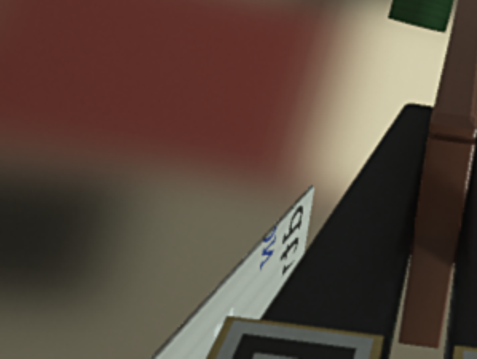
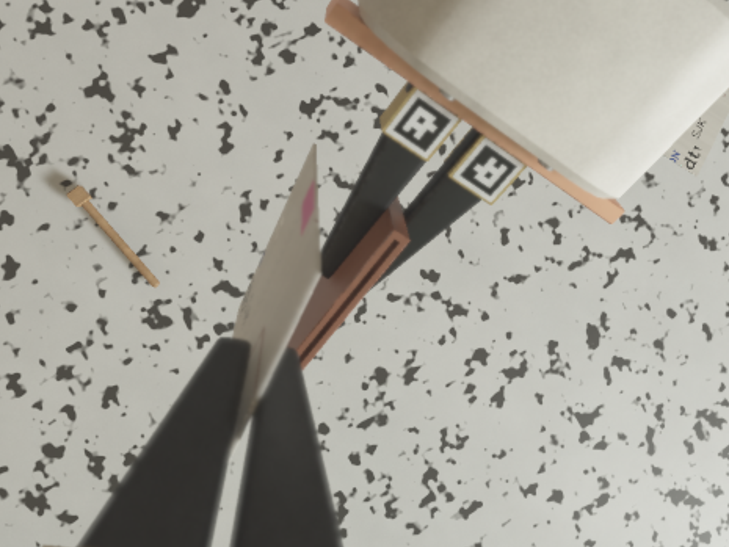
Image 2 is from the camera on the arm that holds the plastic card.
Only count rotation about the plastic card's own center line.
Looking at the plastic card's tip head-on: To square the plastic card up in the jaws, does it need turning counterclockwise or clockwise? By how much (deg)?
13 degrees clockwise
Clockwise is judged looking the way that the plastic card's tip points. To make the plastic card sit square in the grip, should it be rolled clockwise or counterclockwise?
Counterclockwise
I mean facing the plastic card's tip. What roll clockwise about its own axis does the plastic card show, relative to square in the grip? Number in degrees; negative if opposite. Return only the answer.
-13
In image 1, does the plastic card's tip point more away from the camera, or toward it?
Toward
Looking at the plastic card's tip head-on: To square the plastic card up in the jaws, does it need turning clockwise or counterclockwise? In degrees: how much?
13 degrees clockwise
